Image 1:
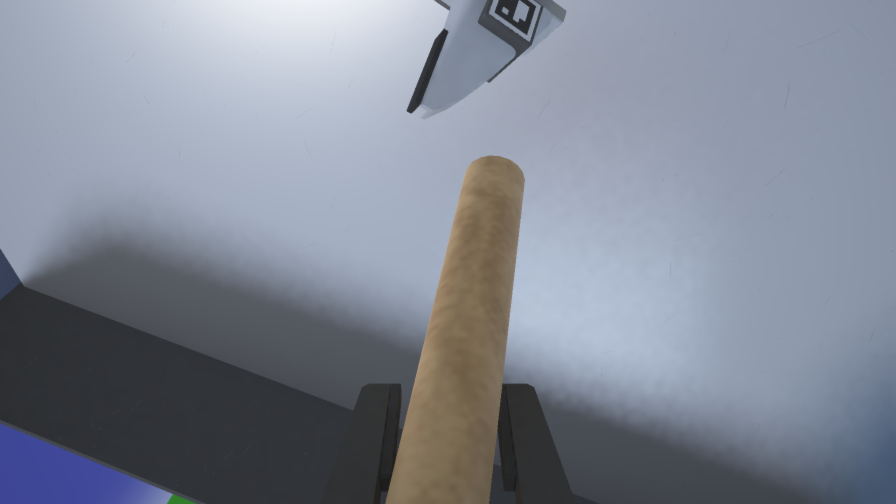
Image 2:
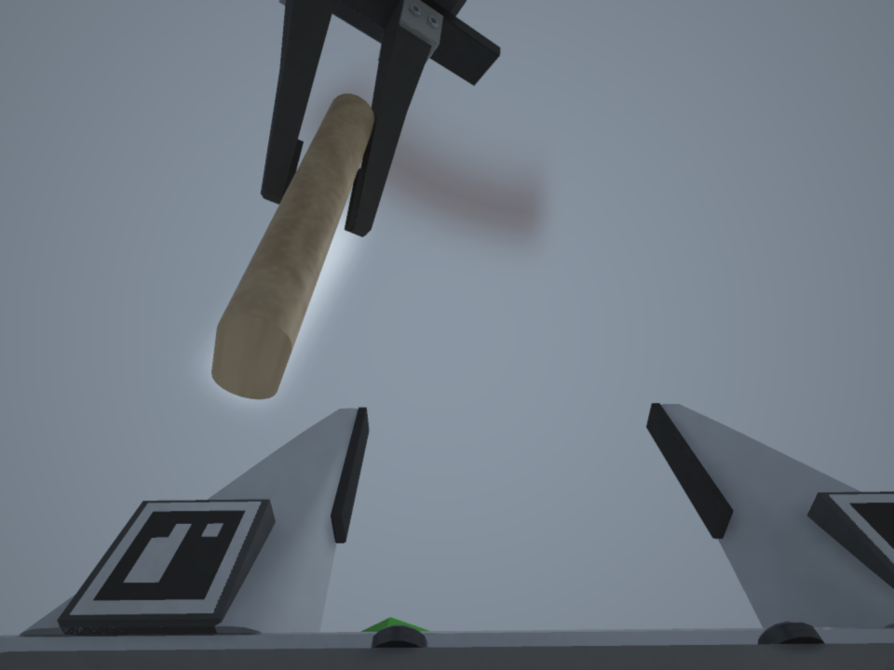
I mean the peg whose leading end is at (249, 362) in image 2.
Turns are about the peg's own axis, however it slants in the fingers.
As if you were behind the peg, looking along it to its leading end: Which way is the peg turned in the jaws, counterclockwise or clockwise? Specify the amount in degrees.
clockwise, 8°
